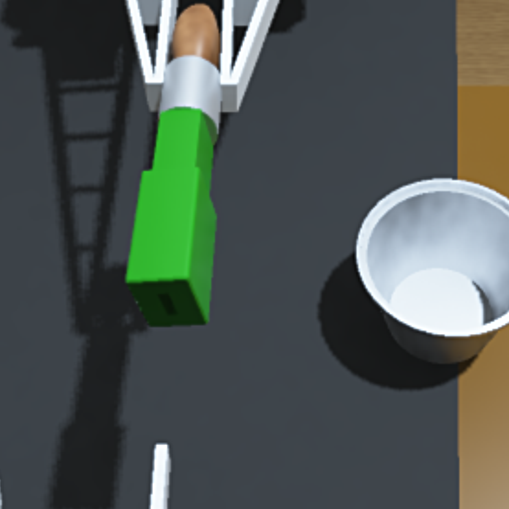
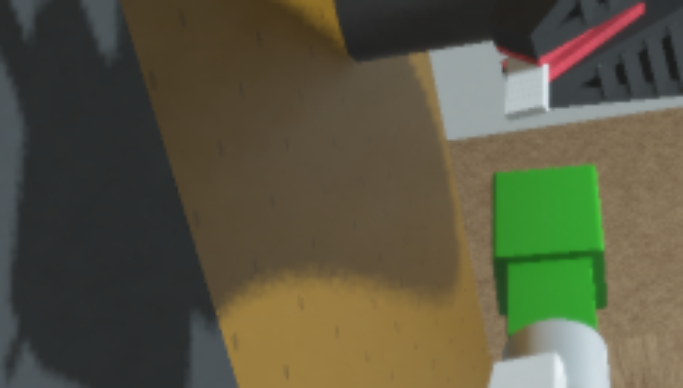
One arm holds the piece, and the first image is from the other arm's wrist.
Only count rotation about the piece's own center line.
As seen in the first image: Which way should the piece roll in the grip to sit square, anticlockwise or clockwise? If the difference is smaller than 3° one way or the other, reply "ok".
clockwise
